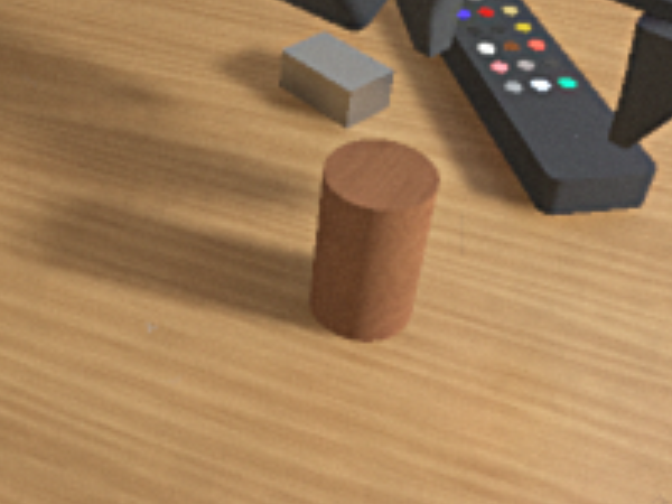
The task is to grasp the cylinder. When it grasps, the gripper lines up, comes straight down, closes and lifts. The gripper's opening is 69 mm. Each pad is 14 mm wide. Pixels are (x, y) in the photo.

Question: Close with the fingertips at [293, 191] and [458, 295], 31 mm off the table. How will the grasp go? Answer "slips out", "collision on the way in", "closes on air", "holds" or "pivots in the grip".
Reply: holds
